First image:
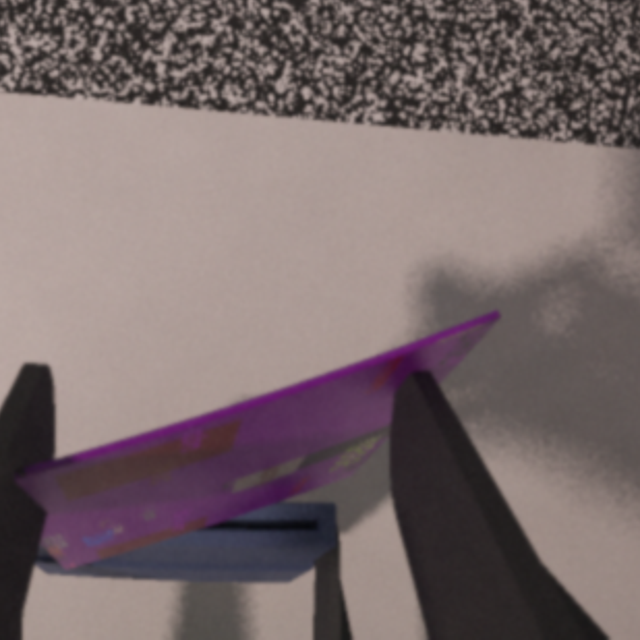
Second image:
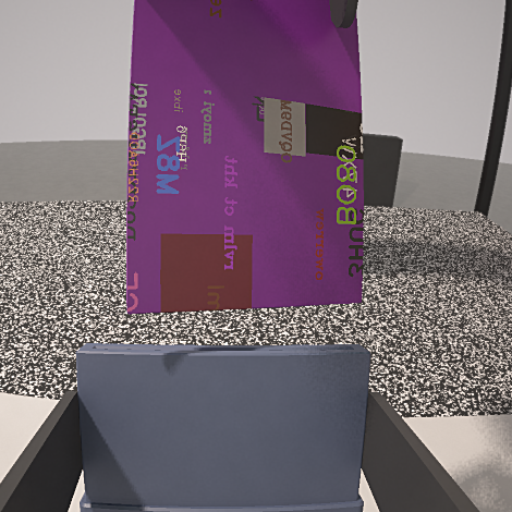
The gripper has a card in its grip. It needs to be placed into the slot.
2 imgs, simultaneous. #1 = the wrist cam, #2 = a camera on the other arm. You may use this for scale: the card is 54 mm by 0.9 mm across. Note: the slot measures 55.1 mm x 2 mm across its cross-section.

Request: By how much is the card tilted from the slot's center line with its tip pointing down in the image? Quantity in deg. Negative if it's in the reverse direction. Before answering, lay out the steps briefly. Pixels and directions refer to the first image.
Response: Tip at (210,522)
50 mm back along its center line: (230,471)
If it were straight, that would be at (230,471)
The difference has a component of 0.0 px up in the image
At about 7.39 px/mm, that's 0.0 / 7.39 = 0.0 mm
Its tail end leans asin(0.0 / 50) = 0° that way
=> 0
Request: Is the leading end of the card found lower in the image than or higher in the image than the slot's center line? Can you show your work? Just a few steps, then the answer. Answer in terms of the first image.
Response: Tip at (210,522), slot at (173,522)
Gap along the axis ≈ 8.9 mm
Pushed straight in, it lands at (207,529)
Its miss has a component of 6.6 px down in the image
Scale that way ≈ 5.14 px/mm
Offset = 6.6 / 5.14 = 1.3 mm
=> lower
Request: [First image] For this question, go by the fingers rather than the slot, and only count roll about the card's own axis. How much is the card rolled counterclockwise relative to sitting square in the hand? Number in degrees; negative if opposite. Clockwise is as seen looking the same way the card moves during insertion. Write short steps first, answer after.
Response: Across its tip, its midline runs from (73,565) to (342,476)
Square in the fingers, that would run from (67,516) to (351,523)
So it's rolled about 20° counterclockwise
=> 20
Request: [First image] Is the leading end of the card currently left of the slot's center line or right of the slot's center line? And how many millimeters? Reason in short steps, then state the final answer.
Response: Tip at (210,522), slot at (173,522)
Gap along the axis ≈ 8.9 mm
Pushed straight in, it lands at (207,529)
Its miss has a component of 34.8 px right
Scale that way ≈ 5.34 px/mm
Offset = 34.8 / 5.34 = 6.5 mm
=> 6.5 mm right
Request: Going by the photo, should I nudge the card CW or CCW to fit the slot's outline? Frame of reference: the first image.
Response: Nudge it 20° CW.
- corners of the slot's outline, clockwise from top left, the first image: (29,509), (316,519), (316,529), (28,519)
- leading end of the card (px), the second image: (256,308)
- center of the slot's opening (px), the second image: (224,349)
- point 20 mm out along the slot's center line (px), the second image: (225,254)
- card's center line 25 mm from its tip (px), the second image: (257,187)
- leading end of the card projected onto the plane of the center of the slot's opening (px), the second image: (255,350)
